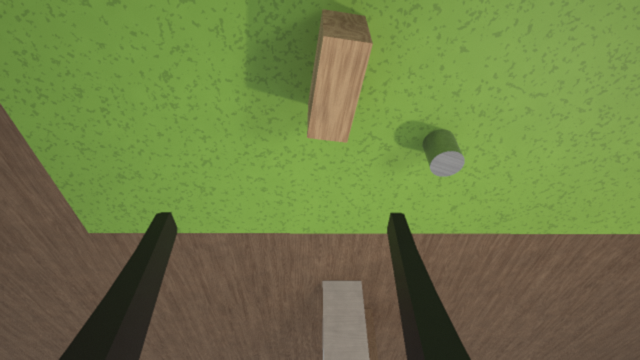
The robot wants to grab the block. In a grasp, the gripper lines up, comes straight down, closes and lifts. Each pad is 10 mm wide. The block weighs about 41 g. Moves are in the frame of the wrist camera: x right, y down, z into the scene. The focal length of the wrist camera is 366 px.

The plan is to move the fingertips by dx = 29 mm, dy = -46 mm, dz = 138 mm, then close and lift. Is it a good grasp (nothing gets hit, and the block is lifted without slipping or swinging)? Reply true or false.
false

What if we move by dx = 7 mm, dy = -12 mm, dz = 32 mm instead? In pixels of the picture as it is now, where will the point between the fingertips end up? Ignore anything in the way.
(305, 183)

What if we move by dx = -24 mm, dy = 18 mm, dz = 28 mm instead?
(230, 256)
